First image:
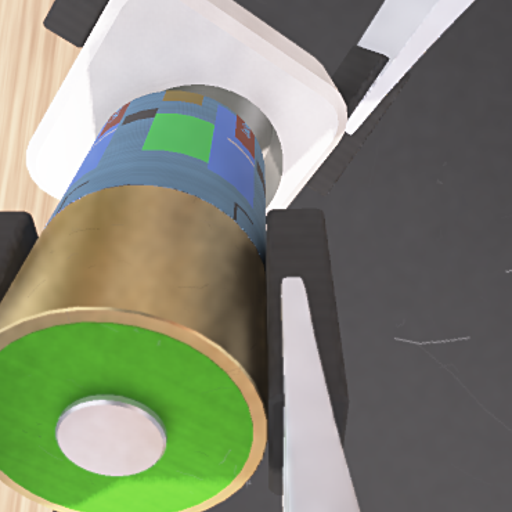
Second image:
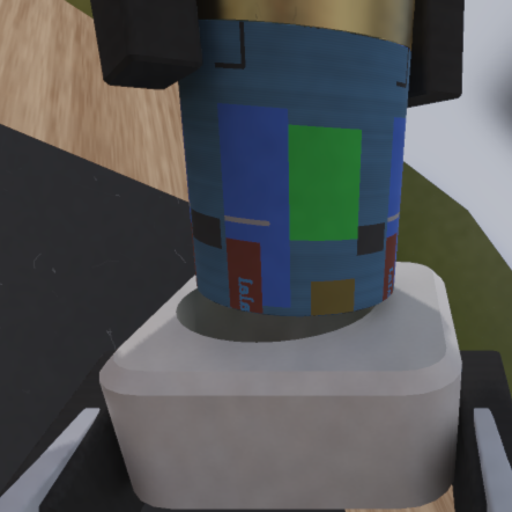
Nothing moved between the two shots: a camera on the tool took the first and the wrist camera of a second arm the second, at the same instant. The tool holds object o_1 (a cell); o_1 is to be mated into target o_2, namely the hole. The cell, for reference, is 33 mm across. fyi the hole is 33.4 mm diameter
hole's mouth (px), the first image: [198, 167]
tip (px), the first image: [179, 172]
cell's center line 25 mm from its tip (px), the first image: [160, 244]
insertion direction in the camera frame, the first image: [-0.08, -0.49, 0.87]
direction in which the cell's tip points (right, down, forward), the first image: [0.02, -0.50, 0.87]
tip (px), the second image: [298, 283]
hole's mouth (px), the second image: [280, 298]
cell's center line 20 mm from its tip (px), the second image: [297, 161]
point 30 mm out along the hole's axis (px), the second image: [258, 103]
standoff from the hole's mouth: 1.8 mm
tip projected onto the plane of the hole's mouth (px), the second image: [299, 293]
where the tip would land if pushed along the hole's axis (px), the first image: [179, 168]
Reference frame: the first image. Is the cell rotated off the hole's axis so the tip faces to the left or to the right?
right
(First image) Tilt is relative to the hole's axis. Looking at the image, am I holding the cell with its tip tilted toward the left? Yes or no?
No
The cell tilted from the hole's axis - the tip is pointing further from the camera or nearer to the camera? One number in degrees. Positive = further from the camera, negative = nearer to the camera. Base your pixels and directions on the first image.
-0.7
